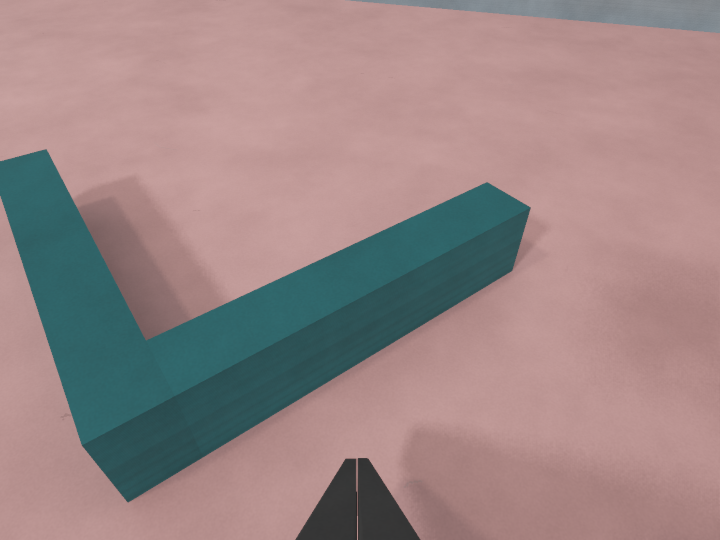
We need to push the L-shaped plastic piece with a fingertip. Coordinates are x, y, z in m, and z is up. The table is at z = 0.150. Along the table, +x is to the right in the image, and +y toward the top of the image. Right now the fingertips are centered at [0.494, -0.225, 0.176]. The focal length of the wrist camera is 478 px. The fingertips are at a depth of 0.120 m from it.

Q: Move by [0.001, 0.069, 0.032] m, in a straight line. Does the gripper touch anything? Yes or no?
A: No
